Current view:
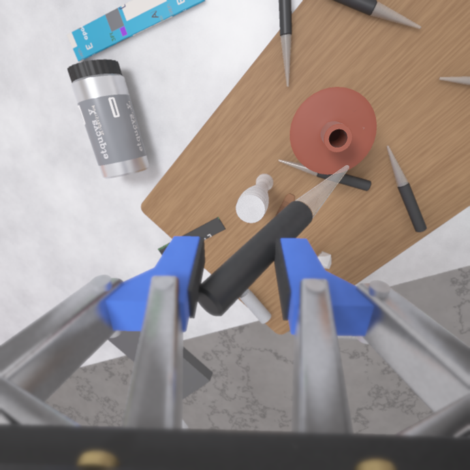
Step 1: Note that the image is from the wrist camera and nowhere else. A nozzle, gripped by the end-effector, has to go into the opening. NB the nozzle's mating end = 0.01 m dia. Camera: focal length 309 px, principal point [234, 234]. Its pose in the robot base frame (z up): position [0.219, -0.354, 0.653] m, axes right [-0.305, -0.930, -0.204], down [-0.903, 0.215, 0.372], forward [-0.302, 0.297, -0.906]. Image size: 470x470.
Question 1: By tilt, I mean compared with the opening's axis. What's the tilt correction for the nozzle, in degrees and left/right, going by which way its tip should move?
28° left
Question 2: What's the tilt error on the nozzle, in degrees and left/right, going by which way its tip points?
28° right
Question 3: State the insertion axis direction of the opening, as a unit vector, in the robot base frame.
[0.00, 0.00, -1.00]
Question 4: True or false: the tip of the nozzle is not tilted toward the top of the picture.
False
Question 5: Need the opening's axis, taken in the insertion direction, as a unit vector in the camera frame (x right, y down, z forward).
[0.20, -0.37, 0.91]
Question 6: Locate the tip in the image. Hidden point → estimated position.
[347, 167]
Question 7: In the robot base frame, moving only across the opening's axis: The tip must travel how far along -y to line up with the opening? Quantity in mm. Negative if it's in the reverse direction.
3
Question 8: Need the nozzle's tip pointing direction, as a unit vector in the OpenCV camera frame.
[0.63, -0.54, 0.56]
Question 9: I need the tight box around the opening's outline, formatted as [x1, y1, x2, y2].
[328, 129, 347, 147]
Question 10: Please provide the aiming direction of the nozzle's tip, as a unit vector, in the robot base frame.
[0.13, -0.54, -0.83]
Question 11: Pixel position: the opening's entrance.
[338, 138]
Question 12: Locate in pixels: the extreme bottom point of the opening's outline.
[336, 147]
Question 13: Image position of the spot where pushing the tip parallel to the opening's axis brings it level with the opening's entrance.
[336, 152]
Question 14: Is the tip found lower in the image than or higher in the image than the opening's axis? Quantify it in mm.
lower, 8 mm
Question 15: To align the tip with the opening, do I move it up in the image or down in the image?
up
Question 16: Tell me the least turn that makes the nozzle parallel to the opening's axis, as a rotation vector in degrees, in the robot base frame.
[33, 8, 0]
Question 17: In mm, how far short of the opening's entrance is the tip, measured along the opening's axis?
Can't tell exactly when looking along the axis: roughly 40 to 61 mm. A side view would help.
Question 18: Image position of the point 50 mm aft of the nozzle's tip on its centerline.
[288, 224]
